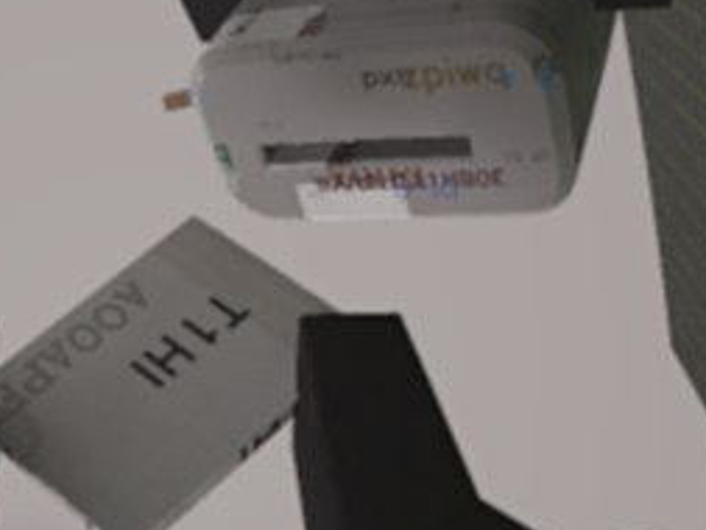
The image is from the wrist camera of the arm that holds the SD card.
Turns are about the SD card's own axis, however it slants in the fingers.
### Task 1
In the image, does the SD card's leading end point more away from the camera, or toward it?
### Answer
away

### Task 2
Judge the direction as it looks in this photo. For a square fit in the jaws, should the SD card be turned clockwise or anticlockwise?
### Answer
clockwise

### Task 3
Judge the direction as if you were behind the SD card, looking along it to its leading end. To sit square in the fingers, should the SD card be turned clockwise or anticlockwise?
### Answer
clockwise
